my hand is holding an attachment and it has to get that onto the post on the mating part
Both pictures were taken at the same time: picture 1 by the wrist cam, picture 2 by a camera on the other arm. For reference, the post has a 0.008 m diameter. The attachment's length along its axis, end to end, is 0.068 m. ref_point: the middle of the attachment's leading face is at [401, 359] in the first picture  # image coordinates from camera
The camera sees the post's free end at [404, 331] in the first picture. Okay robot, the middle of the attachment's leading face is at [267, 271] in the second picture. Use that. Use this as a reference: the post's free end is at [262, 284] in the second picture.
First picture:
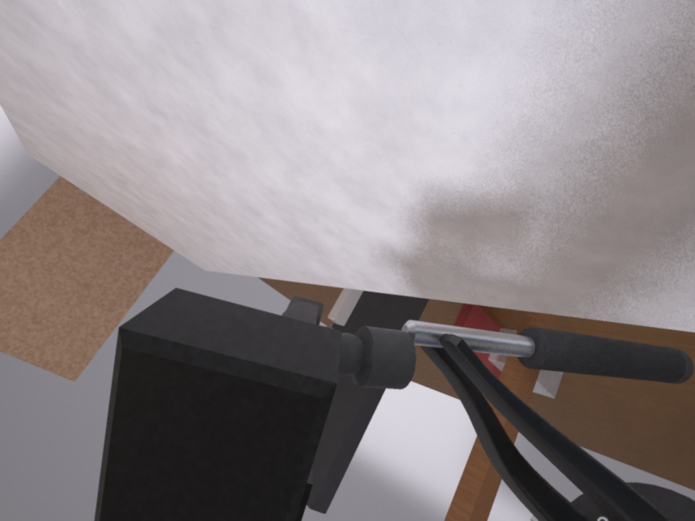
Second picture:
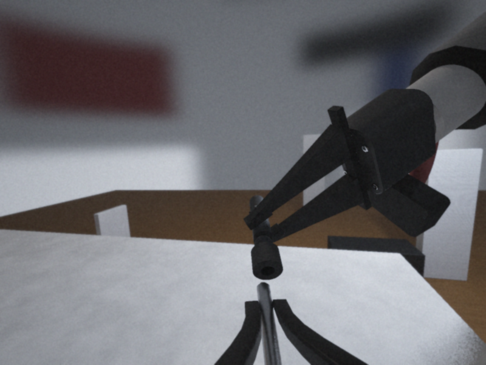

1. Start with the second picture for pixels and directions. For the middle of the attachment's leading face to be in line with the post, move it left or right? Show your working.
Leading end at [267, 271], post at [262, 284]
Gap along the axis ≈ 2.1 mm
Pushed straight on, it lands at [268, 274]
Its miss has a component of 6.9 px right
Scale that way ≈ 1.69 px/mm
Offset = 6.9 / 1.69 = 4.1 mm
Final answer: left
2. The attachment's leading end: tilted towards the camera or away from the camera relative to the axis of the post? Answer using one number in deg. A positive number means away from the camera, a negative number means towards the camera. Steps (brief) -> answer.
Leading end at [267, 271]
50 mm back along its center line: [259, 215]
If it were straight, that would be at [259, 215]
The difference has a component of 0.0 px away from the camera
At about 0.98 px/mm, that's 0.0 / 0.98 = 0.0 mm
Its tail end leans asin(0.0 / 50) = 0° that way
Final answer: 0
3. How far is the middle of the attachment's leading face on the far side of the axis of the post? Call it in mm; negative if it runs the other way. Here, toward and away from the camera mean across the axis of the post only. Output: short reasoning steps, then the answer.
The second picture: leading end at [267, 271], post at [262, 284]
The first picture: leading end at [401, 359], post at [404, 331]
Let g be the gap along the axis, d the offset away from the second picture's camera, and s the offset to the right in the second picture
s ≈ 4.1 mm
In the second picture it looks 6.6 mm out along the axis: 0.84 g - 0.54 d + 0.01 s = 6.6
In the first picture it looks 9.0 mm across the axis (down is positive): -1.0 d + 0.08 s = 9.0
Solving: g = 2.2 mm, d = -8.7 mm
Final answer: -8.7
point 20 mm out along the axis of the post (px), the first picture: [349, 324]
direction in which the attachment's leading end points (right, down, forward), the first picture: [0.92, 0.17, 0.35]
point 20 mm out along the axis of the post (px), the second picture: [259, 256]
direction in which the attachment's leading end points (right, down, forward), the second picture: [0.05, 0.54, -0.84]
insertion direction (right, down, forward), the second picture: [0.05, 0.54, -0.84]
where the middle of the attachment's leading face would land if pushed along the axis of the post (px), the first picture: [407, 360]
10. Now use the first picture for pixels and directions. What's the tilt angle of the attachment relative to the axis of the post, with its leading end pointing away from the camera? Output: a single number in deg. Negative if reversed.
0
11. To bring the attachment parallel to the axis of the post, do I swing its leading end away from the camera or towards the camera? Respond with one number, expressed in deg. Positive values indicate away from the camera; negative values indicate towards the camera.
0
